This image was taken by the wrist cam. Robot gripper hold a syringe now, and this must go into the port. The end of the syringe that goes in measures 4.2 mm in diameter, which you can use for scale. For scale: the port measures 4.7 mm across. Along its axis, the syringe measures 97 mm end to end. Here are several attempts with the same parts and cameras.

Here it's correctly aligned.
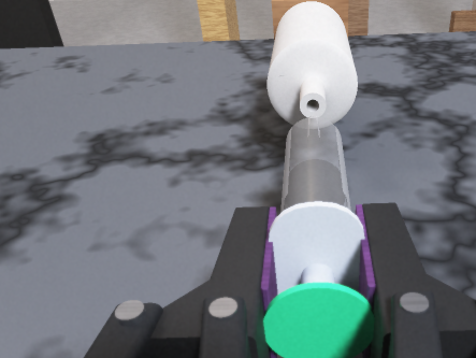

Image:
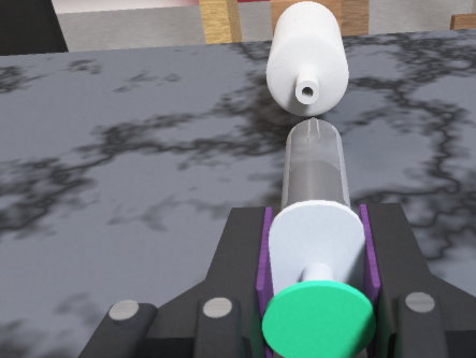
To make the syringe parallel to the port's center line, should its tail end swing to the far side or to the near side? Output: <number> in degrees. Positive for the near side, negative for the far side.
0

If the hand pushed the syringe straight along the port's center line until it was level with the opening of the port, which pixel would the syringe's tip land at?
(312, 89)

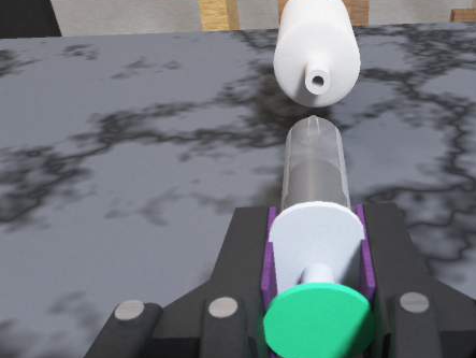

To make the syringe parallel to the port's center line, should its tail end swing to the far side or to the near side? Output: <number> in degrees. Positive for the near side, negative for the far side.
0

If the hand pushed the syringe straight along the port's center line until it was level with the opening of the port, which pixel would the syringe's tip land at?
(312, 92)

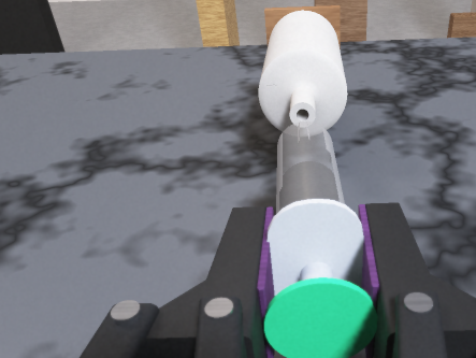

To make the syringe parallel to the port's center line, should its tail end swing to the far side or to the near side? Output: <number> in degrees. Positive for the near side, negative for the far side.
-2

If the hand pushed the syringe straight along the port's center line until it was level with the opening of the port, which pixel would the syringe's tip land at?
(303, 109)

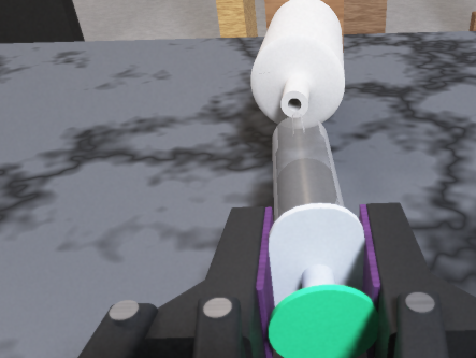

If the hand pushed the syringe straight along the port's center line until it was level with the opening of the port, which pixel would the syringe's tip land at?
(297, 110)

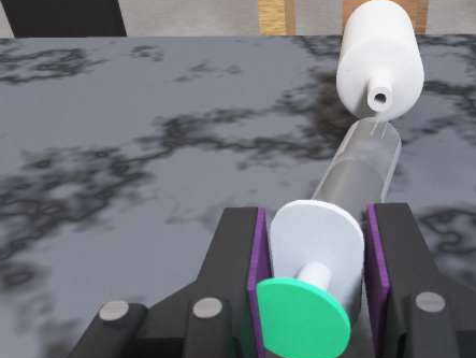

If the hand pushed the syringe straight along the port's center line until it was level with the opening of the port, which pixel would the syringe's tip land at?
(382, 93)

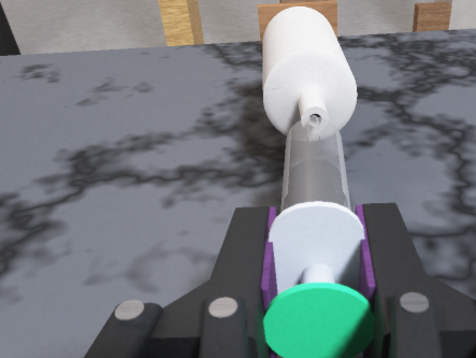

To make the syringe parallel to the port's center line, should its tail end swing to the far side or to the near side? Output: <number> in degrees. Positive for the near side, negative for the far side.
-1

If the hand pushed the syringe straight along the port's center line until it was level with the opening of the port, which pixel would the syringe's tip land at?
(312, 117)

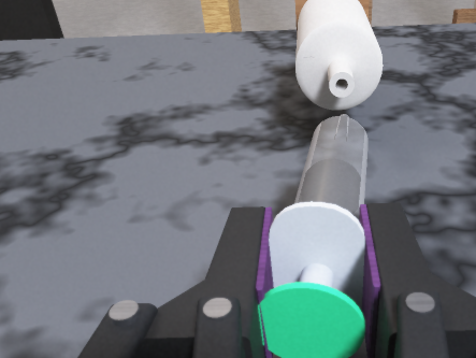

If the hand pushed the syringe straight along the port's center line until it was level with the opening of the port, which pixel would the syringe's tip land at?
(340, 92)
